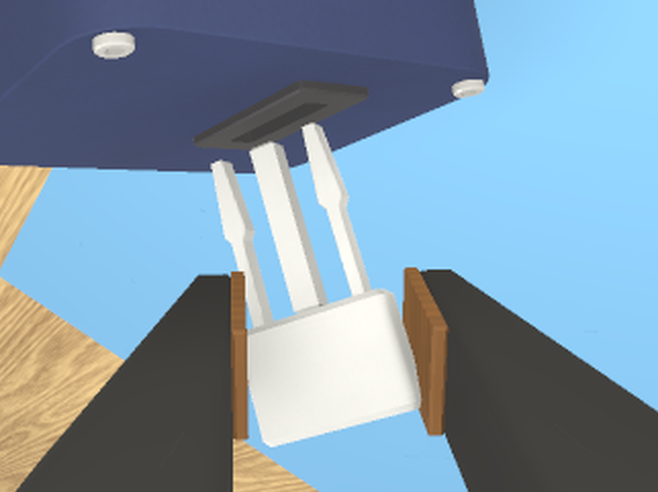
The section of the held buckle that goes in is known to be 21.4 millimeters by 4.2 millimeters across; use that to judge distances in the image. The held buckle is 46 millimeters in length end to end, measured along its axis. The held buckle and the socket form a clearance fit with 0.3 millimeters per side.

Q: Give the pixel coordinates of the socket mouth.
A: (277, 123)

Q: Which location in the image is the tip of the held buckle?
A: (265, 146)

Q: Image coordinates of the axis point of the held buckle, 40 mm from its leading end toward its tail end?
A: (334, 390)

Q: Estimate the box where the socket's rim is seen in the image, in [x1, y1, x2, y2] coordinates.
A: [228, 102, 330, 142]

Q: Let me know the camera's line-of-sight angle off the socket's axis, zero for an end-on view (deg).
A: 74 degrees

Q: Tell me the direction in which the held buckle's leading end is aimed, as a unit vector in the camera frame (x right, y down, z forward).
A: [-0.25, -0.92, 0.32]

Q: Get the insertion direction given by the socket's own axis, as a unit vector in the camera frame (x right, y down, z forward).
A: [-0.12, -0.96, 0.27]

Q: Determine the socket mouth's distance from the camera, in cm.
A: 14.8 cm

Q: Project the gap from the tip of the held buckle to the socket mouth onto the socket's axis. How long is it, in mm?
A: 3.6 mm

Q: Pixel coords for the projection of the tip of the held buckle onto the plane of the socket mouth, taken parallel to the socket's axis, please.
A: (262, 125)

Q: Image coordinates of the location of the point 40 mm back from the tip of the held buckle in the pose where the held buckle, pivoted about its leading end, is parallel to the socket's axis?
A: (298, 397)

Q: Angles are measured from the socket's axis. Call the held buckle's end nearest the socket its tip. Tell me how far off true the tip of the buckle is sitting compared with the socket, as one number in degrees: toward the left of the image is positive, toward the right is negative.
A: 8°

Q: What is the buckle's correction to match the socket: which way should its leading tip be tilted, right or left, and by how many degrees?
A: Right, 8 degrees

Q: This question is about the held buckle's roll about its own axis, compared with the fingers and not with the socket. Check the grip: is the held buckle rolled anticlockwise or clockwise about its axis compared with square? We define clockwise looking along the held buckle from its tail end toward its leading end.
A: Anticlockwise

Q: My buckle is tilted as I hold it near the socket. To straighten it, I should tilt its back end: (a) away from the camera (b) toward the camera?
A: a

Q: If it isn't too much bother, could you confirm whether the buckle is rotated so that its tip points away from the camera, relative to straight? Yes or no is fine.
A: Yes

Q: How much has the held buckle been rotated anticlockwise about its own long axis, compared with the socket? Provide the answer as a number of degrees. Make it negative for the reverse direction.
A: -29

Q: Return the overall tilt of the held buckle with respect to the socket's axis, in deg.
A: 8 degrees
